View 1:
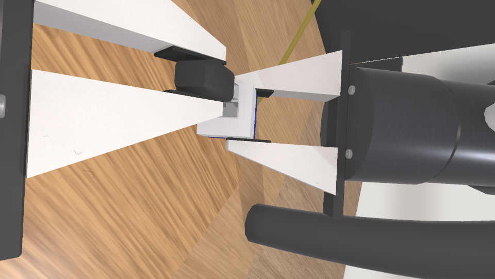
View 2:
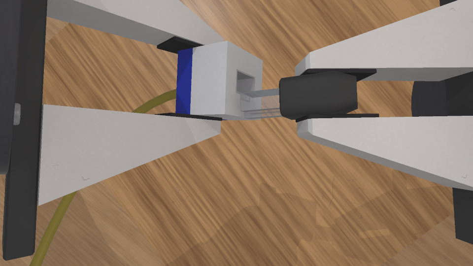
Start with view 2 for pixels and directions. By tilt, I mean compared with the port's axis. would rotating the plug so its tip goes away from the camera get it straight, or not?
yes
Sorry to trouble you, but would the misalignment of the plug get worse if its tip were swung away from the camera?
No
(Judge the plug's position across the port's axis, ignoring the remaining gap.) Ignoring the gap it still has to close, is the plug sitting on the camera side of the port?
Yes
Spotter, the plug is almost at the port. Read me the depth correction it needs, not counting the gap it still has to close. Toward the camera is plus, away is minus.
-2.5 mm
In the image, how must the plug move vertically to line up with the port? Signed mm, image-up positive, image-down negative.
+7.4 mm
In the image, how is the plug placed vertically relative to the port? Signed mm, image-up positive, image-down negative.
-7.4 mm
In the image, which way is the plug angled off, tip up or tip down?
Tip down
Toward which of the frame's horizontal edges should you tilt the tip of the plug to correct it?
Toward the top edge
